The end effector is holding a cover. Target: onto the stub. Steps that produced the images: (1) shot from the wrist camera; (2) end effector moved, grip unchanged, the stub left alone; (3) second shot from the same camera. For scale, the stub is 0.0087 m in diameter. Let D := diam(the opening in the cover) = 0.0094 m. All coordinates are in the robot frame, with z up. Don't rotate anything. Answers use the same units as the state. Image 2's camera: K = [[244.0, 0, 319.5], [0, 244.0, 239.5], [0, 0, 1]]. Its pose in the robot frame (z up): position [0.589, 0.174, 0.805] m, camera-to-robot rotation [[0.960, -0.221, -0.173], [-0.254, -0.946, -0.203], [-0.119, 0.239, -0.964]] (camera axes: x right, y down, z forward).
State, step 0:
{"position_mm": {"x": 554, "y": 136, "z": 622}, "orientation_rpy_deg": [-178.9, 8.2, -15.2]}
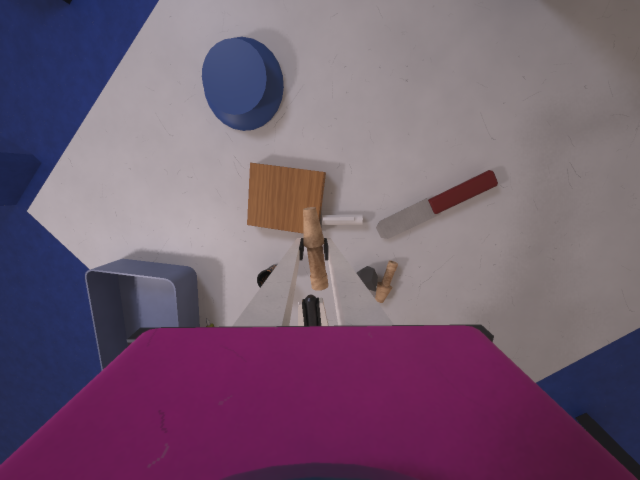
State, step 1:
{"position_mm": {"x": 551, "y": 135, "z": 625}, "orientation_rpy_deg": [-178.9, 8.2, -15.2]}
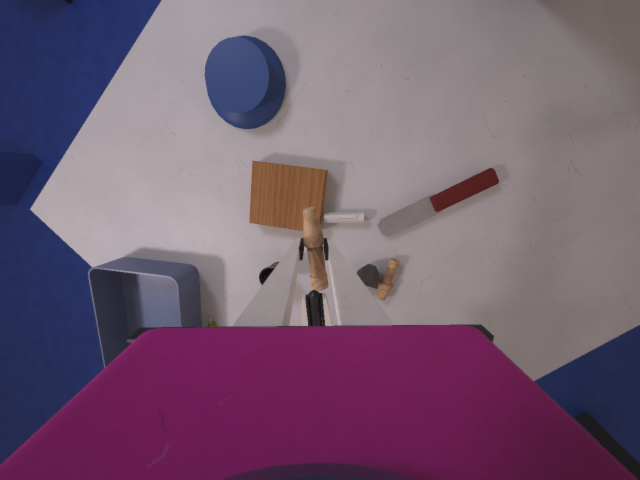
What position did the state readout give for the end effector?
{"x": 551, "y": 135, "z": 625}

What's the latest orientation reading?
[-178.9, 8.2, -15.2]
